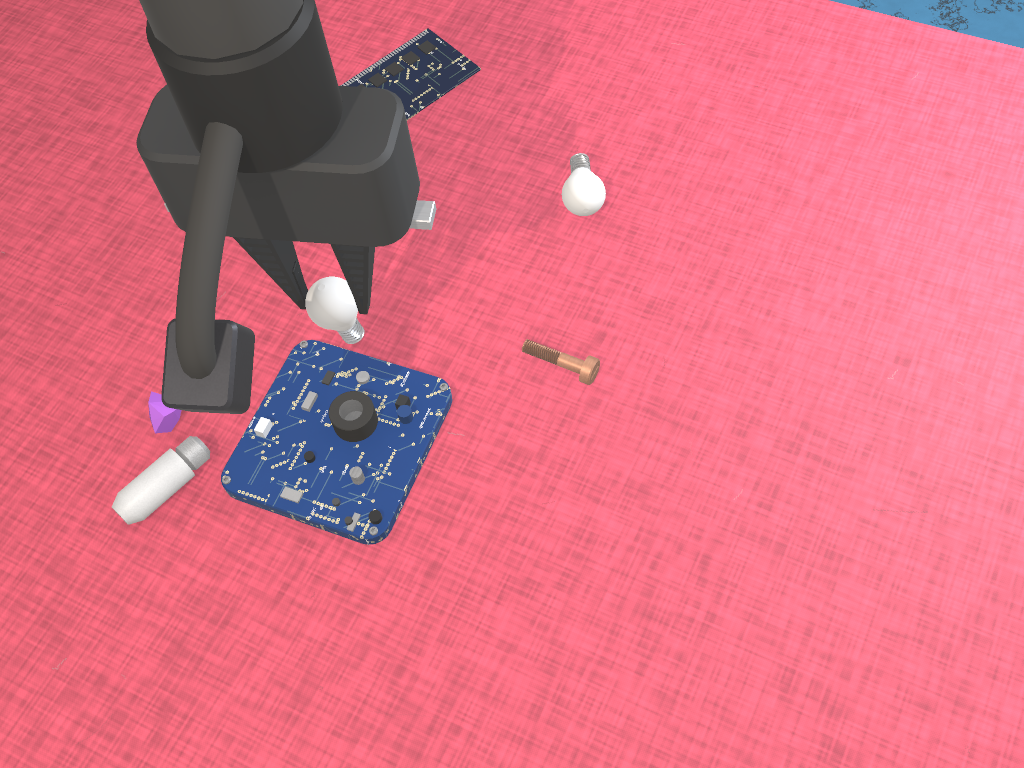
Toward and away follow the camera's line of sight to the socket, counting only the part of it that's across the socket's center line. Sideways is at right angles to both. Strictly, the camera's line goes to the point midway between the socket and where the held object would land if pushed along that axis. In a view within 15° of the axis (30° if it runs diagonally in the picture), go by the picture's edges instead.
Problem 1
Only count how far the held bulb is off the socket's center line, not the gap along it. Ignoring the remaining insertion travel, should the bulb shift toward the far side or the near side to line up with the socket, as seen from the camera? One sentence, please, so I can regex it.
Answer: It should shift toward the near side.
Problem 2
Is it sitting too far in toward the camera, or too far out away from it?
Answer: Too far out away from it
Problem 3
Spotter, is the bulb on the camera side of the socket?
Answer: No
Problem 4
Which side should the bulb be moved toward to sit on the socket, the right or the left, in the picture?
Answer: left
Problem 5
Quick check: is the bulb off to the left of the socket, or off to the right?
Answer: It's off to the right.
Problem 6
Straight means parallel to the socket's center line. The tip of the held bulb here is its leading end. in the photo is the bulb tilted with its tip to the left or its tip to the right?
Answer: right
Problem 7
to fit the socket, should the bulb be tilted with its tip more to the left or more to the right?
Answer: left
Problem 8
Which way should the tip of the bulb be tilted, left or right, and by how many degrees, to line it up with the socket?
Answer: Left, 10.1 degrees
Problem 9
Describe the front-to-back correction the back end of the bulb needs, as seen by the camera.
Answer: Leaning toward the camera
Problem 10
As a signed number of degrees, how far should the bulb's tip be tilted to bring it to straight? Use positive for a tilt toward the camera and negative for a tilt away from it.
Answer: -6.7°
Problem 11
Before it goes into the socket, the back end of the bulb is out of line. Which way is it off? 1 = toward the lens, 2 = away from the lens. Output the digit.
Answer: 2
